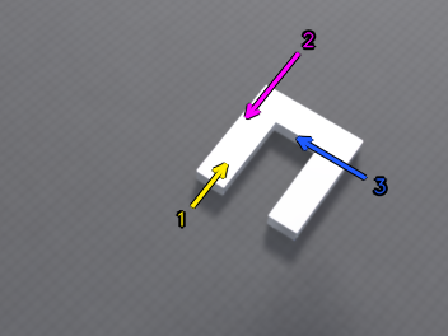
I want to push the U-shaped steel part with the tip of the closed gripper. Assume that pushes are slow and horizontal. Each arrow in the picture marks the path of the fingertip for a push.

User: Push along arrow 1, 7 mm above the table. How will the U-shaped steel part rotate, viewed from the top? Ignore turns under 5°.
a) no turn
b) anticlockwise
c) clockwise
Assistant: c
